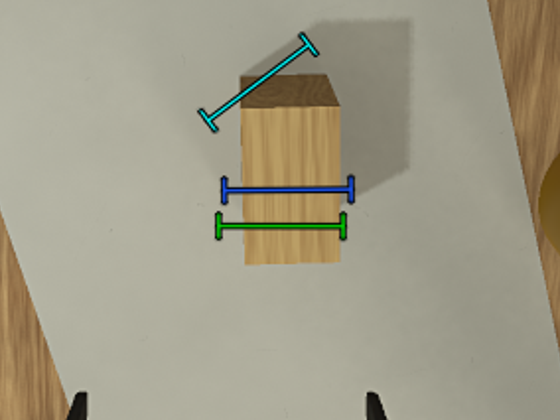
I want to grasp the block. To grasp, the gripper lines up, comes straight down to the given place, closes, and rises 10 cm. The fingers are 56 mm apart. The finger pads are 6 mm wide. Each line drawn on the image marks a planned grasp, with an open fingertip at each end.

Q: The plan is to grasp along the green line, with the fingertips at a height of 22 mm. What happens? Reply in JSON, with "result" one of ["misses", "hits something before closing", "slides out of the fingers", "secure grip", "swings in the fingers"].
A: {"result": "secure grip"}
